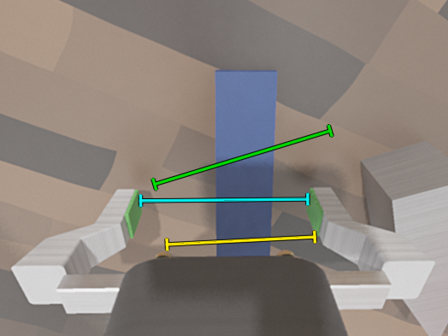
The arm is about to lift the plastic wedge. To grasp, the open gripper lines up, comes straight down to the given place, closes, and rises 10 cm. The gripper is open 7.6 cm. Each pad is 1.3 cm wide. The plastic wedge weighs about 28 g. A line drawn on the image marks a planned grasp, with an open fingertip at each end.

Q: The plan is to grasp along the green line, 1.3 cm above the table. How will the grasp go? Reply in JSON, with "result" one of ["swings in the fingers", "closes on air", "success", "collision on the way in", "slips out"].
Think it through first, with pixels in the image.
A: Open fingertips: (154, 184) and (330, 130)
Way in: clear.
The fingers overlap it by 0.4 cm from their tips.
They meet a corner or a slope.
That's too steep for friction to hold.
Answer: {"result": "slips out"}
